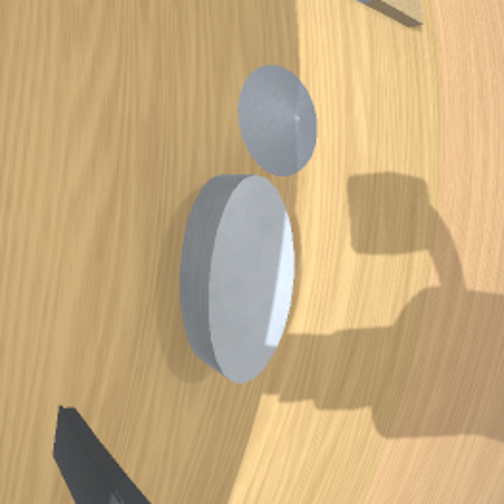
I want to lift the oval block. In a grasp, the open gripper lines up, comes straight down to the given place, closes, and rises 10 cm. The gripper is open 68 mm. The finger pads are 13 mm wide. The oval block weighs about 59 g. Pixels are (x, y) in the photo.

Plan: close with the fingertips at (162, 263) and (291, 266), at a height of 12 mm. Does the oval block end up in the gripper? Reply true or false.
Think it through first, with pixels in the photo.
Way in: clear.
The fingers overlap it by 11 mm from their tips.
Width at the pads: 44 mm
Once gripped, the pads press on it head-on.
Weight: about 59 g
Center of mass: (237, 277), 5 mm horizontally from the middle of where it's gripped
The pads can hold that.
Answer: true
